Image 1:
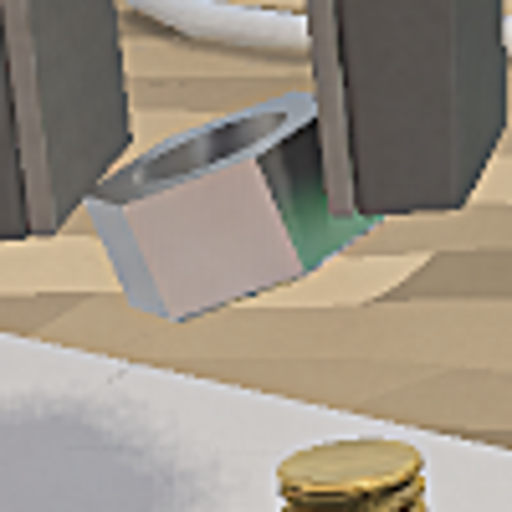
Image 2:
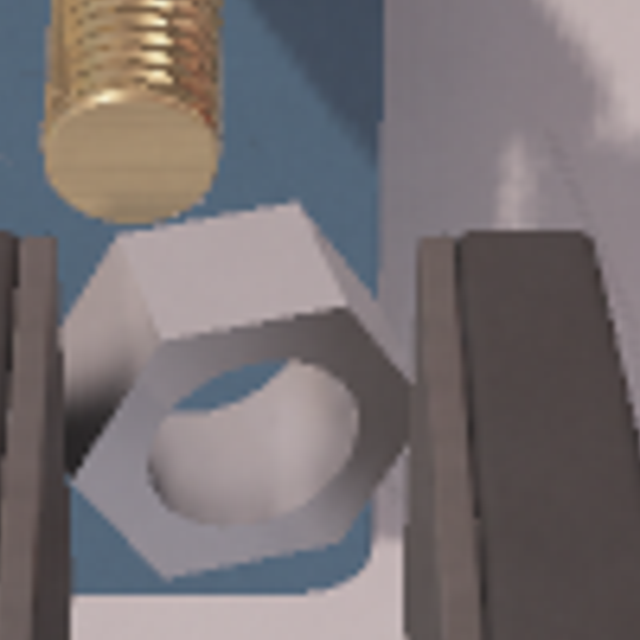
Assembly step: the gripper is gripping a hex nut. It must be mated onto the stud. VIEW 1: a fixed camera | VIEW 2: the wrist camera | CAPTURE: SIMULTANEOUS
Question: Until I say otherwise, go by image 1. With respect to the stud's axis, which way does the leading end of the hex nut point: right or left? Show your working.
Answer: Leading end at (261, 264)
10 mm back along its center line: (185, 91)
If it were straight, that would be at (239, 78)
The difference has a component of 55.1 px left
At about 19.53 px/mm, that's 55.1 / 19.53 = 2.8 mm
Its rear end leans asin(2.8 / 10) = 16° that way, so its leading end points right
So: Right
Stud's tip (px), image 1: (348, 459)
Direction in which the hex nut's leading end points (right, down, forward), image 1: [0.36, 0.90, 0.25]
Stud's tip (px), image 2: (130, 162)
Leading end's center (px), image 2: (206, 334)
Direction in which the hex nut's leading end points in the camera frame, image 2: [-0.28, -0.57, 0.77]
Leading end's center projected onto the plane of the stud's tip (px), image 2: (208, 158)
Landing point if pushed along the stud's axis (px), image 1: (284, 464)
